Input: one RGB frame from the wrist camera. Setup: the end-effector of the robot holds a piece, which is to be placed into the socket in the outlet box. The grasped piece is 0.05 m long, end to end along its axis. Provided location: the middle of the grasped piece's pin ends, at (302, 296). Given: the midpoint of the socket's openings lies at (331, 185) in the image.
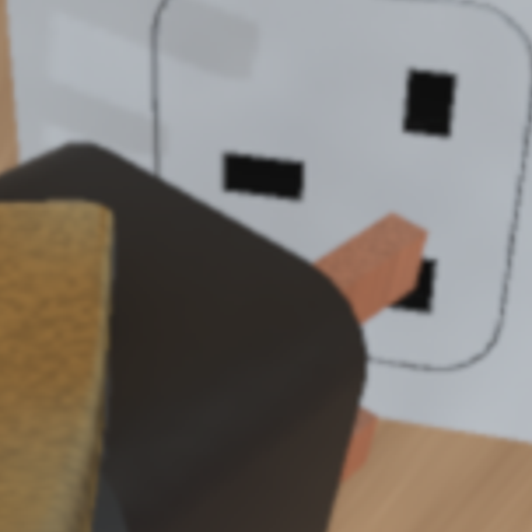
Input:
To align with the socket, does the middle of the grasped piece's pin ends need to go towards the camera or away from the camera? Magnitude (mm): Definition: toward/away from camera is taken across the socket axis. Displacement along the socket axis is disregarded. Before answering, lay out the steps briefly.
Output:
Tip at (302, 296), socket at (331, 185)
Gap along the axis ≈ 17.1 mm
Pushed straight in, it lands at (334, 210)
Its miss has a component of 21.9 px away from the camera
Scale that way ≈ 7.96 px/mm
Offset = 21.9 / 7.96 = 2.8 mm
So: towards, 2.8 mm

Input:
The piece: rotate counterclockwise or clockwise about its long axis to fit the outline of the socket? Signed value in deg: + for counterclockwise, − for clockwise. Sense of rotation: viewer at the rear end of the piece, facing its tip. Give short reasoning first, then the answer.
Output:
Across its tip, its midline runs from (212, 245) to (398, 352)
Matched to the socket, that would run from (211, 257) to (400, 338)
So it's rolled about 8° clockwise
So: 8
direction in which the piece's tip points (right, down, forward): [0.62, -0.39, 0.68]
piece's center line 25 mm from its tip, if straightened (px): (241, 457)
